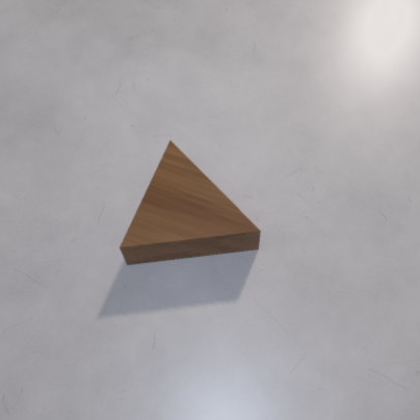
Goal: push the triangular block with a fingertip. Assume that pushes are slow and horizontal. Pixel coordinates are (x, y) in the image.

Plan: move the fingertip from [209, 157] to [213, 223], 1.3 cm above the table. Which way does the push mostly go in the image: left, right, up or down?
down

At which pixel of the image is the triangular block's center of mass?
[185, 215]

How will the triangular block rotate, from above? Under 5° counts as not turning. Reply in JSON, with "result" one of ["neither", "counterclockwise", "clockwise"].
{"result": "clockwise"}
